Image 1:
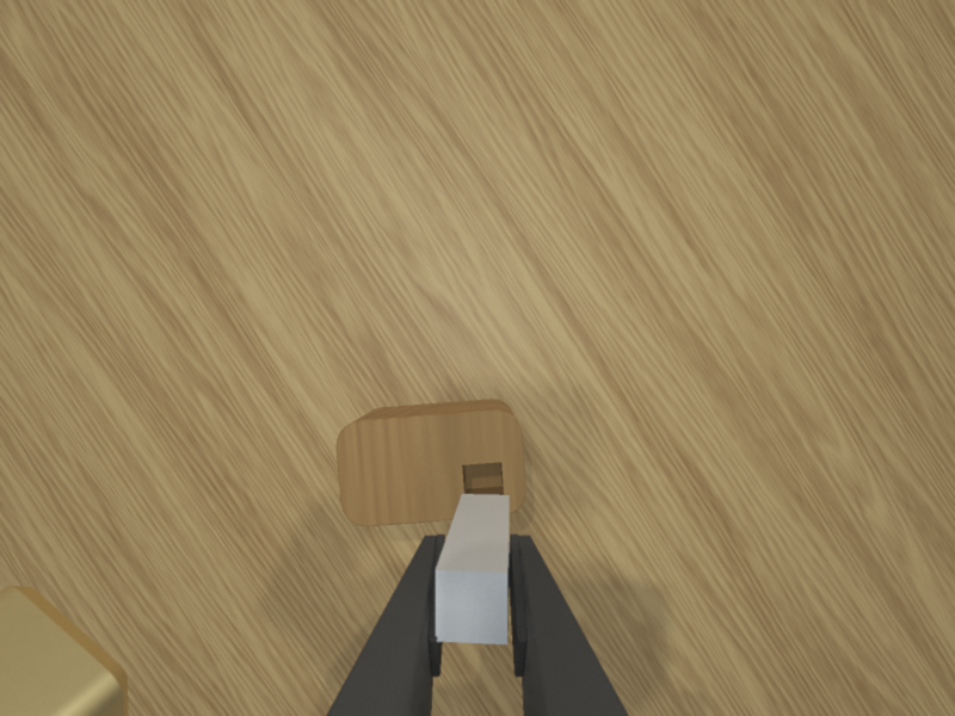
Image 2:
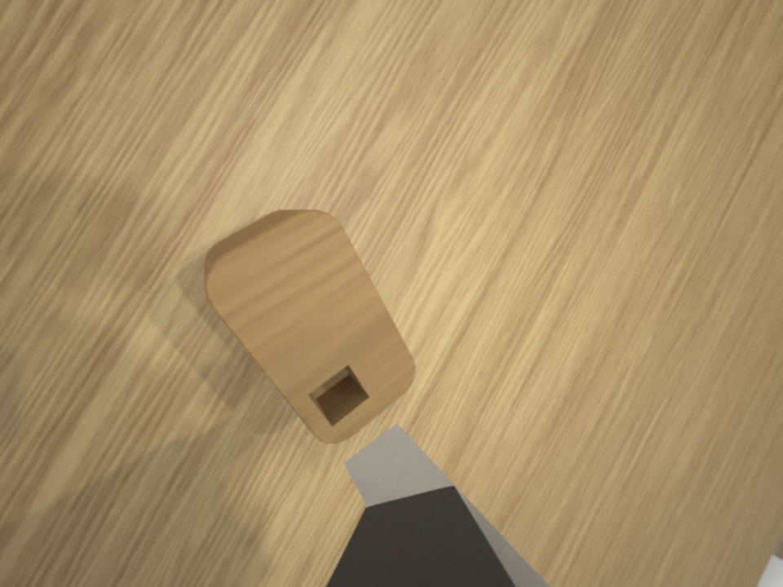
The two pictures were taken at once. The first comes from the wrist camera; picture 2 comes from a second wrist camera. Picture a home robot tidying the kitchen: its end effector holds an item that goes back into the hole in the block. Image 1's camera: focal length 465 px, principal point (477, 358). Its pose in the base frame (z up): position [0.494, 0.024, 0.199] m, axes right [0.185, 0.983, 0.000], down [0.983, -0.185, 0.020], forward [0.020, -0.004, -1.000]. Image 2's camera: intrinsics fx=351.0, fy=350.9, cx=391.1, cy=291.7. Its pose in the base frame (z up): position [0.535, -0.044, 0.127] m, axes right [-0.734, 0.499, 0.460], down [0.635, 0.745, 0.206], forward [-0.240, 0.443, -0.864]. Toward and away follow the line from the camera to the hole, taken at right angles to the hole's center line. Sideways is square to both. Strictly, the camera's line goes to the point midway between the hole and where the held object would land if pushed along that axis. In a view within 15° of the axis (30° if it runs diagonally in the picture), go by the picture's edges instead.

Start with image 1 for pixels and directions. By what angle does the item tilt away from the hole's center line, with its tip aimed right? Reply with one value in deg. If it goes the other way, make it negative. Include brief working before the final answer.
Tip at (485, 518)
30 mm back along its center line: (477, 567)
If it were straight, that would be at (487, 567)
The difference has a component of 10.3 px left
At about 4.54 px/mm, that's 10.3 / 4.54 = 2.3 mm
Its rear end leans asin(2.3 / 30) = 4° that way, so its tip points right
So: +4
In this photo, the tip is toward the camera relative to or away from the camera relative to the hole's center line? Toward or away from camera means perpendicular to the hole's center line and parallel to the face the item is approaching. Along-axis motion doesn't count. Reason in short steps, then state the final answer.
Image 1: tip at (485, 518), hole at (483, 483)
Image 2: tip at (383, 464), hole at (340, 396)
Let g be the gap along the axis, d the offset away from image 1's camera, and s the offset to the right in image 1
s ≈ 0.2 mm
In image 1 it looks 9.6 mm out along the axis: 0.28 g + 0.96 d = 9.6
In image 2 it looks 17.5 mm out along the axis: 0.56 g - 0.04 d + 0.83 s = 17.5
Solving: g = 31.0 mm, d = 1.0 mm
So: away
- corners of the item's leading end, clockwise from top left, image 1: (461, 494), (509, 495), (509, 542), (461, 540)
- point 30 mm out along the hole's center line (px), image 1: (484, 513)
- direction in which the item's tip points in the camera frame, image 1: [0.08, -0.02, 1.00]
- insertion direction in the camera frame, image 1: [0.00, -0.02, 1.00]
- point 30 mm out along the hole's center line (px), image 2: (385, 458)
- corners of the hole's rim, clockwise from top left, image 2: (307, 394), (348, 364), (369, 397), (332, 426)
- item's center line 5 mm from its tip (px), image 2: (393, 479)
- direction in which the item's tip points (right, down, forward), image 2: [-0.43, -0.14, 0.89]
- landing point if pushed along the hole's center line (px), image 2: (337, 398)
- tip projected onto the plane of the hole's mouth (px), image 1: (483, 486)
